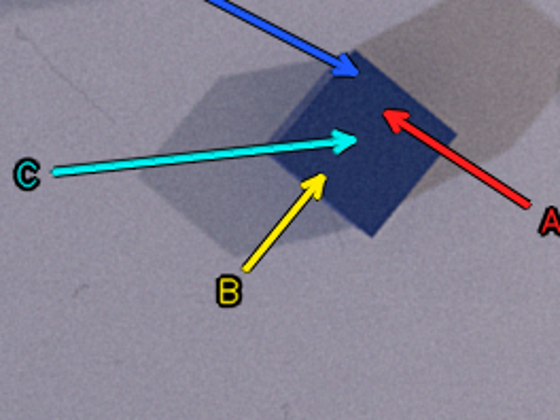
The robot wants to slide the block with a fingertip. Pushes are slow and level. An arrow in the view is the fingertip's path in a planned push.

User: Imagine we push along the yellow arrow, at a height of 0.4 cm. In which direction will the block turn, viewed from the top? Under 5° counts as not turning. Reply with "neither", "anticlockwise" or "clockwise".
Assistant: neither
